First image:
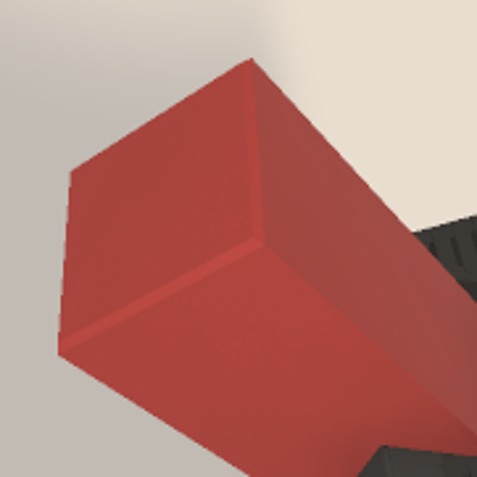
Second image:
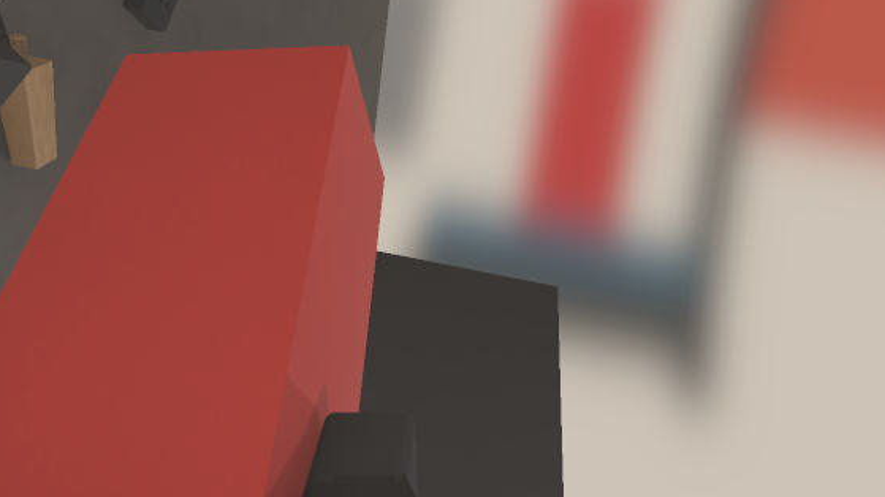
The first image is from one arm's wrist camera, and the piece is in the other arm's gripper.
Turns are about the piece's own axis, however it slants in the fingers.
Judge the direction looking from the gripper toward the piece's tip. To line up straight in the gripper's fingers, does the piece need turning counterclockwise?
No
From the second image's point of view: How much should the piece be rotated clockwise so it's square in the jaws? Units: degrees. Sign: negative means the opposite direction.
3.5
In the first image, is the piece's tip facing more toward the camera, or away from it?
Toward
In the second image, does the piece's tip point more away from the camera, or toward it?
Away
